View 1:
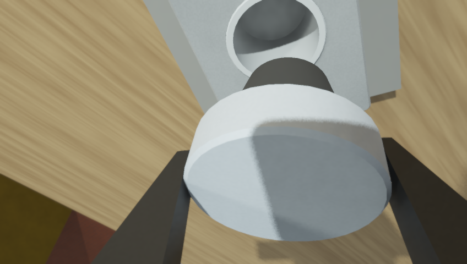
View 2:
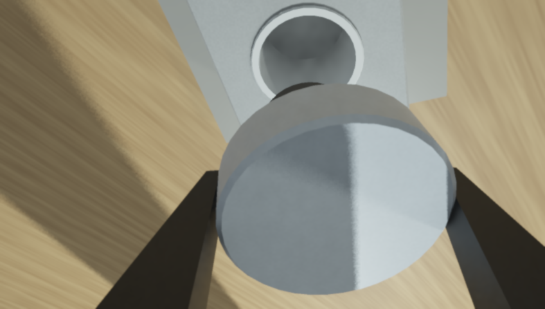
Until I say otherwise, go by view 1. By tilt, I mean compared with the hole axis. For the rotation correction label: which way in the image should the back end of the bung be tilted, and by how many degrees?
Right, 8°

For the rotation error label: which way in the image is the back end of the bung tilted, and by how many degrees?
Left, 8°

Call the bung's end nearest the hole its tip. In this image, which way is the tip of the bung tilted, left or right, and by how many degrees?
Right, 8 degrees

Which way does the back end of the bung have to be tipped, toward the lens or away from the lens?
Toward the lens

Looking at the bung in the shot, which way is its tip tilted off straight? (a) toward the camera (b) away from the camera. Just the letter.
a

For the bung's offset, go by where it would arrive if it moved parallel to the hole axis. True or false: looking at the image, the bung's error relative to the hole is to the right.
True

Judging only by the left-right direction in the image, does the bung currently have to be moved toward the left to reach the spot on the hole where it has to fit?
Yes
